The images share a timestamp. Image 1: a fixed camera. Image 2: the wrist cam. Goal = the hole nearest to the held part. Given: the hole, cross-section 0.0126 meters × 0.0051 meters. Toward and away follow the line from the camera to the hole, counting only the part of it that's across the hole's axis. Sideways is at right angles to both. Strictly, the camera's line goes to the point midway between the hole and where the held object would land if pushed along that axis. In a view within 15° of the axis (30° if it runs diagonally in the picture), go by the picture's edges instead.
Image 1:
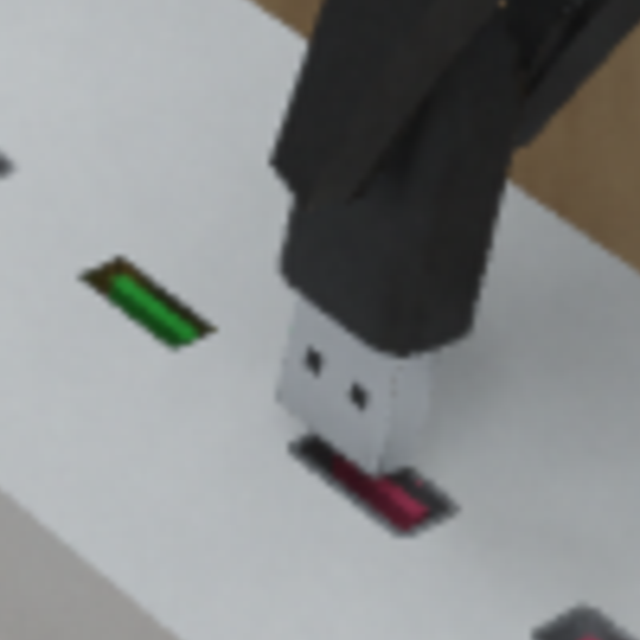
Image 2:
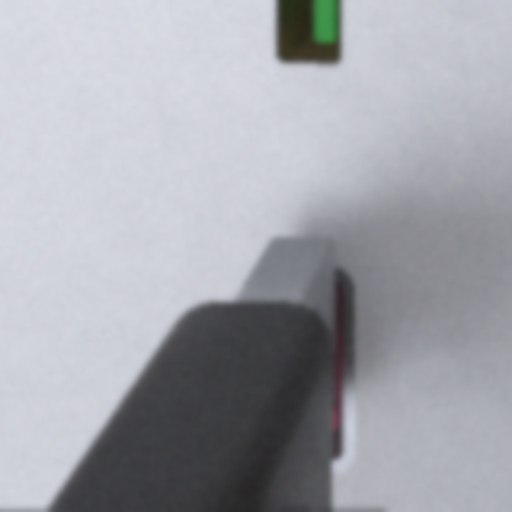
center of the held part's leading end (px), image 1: [343, 433]
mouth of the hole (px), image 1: [372, 478]
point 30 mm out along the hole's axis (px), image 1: [406, 160]
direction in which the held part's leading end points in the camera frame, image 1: [-0.18, 0.92, 0.35]
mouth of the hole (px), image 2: [309, 367]
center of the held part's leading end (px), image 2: [303, 322]
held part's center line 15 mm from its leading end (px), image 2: [237, 449]
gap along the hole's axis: 0.2 cm
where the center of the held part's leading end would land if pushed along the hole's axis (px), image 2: [312, 310]
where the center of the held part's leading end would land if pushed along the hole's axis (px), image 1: [341, 450]

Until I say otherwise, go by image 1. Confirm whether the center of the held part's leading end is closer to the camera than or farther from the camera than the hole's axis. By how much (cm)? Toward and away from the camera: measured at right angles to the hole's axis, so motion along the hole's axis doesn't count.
farther, 0.3 cm

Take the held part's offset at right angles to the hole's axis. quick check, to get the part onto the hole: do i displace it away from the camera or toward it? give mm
toward the camera, 3 mm

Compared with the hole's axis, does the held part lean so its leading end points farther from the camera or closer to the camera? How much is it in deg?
closer, 6 degrees

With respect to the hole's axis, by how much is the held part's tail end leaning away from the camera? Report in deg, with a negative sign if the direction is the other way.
6

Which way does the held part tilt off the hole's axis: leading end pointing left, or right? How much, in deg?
left, 6 degrees

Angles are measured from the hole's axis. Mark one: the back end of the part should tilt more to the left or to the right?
left
